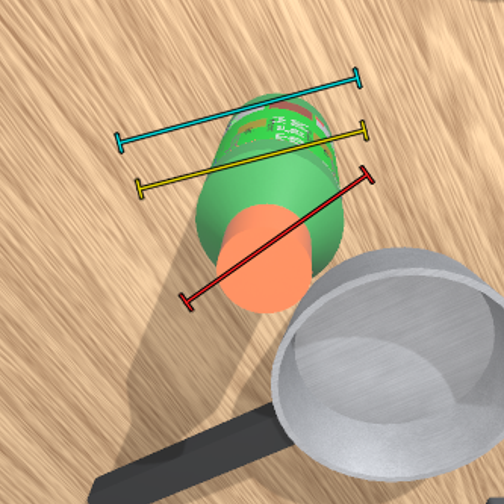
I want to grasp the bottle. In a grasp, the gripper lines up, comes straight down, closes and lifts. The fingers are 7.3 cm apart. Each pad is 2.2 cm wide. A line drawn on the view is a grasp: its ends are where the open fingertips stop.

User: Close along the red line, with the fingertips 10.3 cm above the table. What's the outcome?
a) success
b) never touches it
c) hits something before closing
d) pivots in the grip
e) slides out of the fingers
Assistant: a
